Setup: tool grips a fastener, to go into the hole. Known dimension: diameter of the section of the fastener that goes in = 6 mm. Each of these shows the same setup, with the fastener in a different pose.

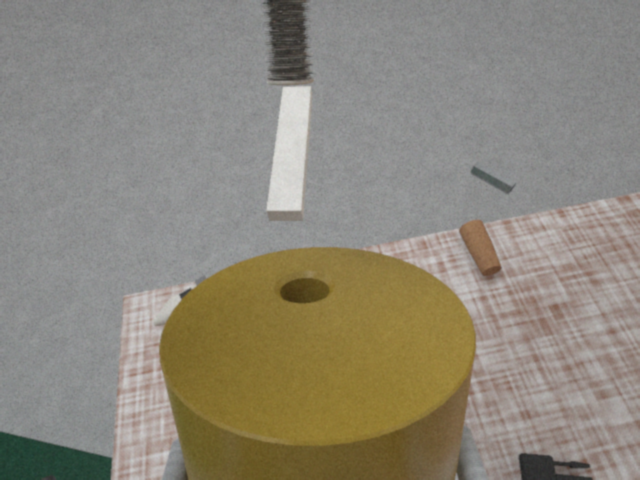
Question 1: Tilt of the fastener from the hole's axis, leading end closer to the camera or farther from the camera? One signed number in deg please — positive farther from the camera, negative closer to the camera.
0

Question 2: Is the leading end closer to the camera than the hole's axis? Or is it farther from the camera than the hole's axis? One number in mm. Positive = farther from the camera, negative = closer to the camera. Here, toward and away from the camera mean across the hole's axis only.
+3.9

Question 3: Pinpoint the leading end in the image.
(290, 82)

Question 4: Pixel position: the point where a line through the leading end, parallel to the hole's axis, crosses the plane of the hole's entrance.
(301, 272)

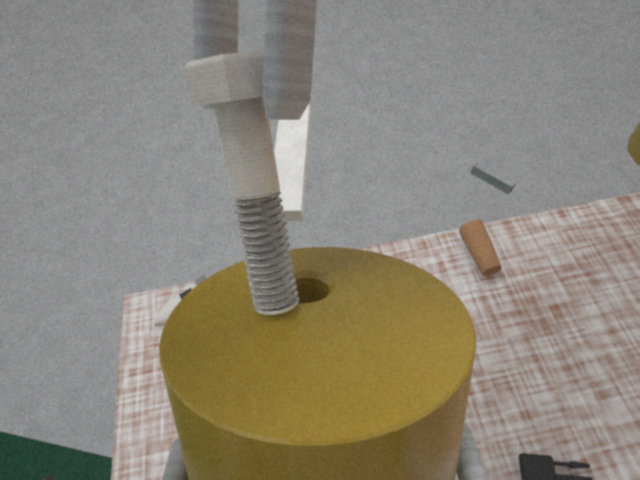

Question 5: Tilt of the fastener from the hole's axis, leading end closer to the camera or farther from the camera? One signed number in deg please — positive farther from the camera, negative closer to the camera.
-7

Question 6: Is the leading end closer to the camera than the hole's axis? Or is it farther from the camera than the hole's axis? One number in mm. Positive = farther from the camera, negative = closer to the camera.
-4.9

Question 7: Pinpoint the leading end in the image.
(276, 304)

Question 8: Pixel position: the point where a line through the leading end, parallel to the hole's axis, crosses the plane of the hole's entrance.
(277, 308)

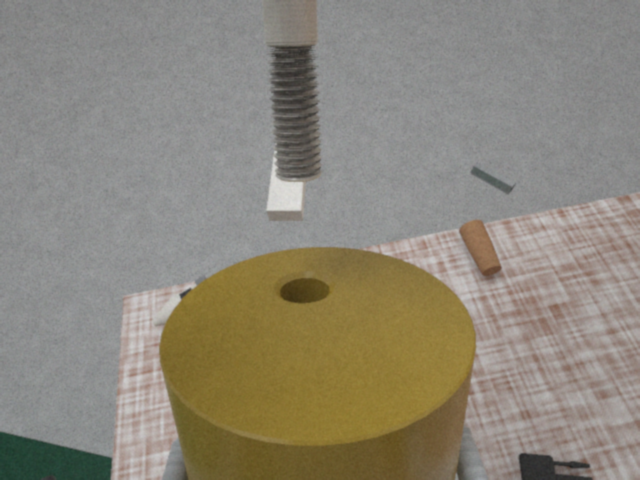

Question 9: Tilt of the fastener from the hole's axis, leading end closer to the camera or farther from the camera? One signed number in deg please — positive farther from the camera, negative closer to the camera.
0

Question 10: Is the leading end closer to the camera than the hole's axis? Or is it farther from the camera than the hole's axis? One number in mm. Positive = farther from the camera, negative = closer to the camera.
0.0

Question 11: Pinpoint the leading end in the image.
(298, 175)

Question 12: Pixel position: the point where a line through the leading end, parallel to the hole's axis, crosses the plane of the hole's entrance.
(304, 286)

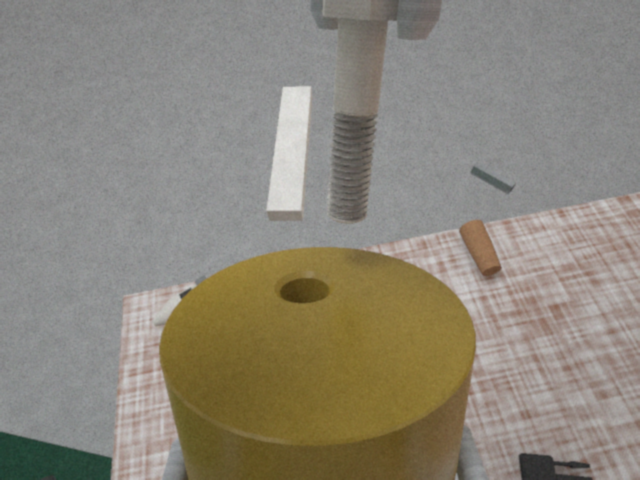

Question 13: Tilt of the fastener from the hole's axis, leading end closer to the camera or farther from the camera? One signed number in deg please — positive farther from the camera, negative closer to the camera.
+4

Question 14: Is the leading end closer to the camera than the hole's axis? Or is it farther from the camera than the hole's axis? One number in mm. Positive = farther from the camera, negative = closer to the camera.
+5.9

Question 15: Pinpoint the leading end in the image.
(346, 214)

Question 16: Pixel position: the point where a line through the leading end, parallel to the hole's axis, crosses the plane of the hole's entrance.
(346, 264)

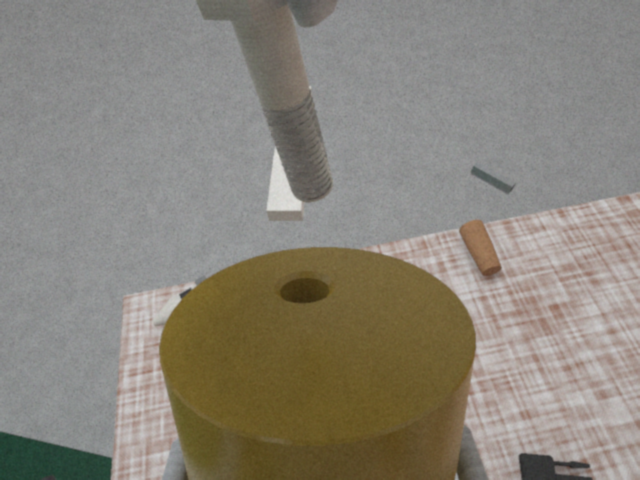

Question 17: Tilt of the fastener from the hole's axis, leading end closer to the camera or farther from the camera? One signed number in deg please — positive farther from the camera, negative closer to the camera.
+26

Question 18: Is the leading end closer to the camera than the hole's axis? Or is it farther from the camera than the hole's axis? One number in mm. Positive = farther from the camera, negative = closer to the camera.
+4.4

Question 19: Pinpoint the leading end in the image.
(312, 187)

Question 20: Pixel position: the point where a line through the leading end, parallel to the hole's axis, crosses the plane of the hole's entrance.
(316, 270)

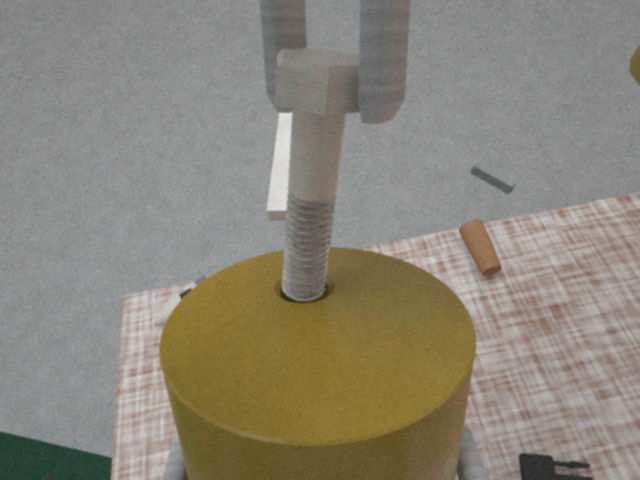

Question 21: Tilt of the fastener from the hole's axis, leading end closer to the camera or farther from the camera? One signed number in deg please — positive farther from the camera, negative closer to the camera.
+8

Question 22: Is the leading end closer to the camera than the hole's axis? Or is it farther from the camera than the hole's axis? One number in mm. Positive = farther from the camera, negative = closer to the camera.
-1.5

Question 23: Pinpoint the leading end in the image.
(303, 288)

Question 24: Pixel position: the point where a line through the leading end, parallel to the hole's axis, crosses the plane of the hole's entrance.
(303, 292)

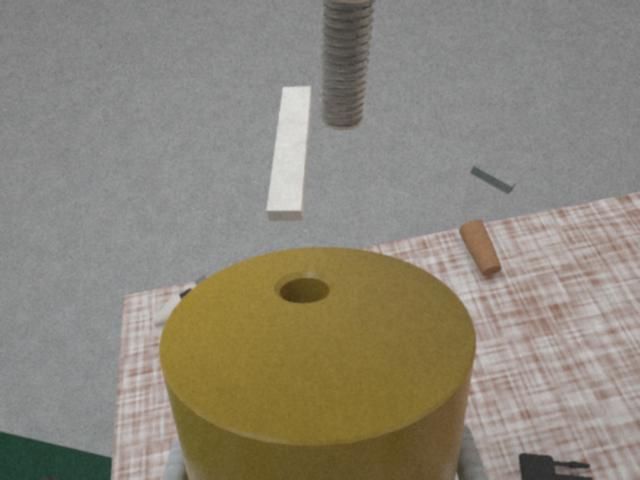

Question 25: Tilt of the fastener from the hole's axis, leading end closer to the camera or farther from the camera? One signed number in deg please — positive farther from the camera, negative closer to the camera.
+19

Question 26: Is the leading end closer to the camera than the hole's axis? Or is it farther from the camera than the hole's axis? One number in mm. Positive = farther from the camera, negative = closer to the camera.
+6.4

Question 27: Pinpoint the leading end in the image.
(340, 119)

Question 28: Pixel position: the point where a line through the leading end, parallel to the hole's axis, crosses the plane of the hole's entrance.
(342, 263)

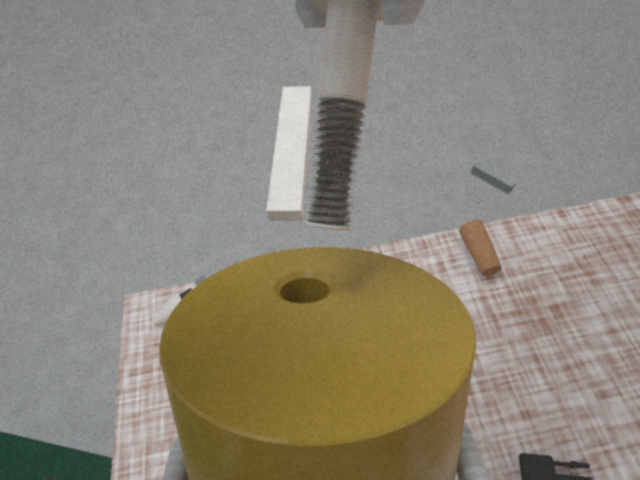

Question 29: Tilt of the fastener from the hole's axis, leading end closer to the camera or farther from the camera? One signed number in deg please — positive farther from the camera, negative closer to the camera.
-17

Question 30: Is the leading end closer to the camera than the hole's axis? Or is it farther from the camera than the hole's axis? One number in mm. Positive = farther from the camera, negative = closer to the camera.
-3.5

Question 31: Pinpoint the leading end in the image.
(327, 226)

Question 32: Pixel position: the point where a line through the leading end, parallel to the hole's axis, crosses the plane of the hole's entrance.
(329, 298)
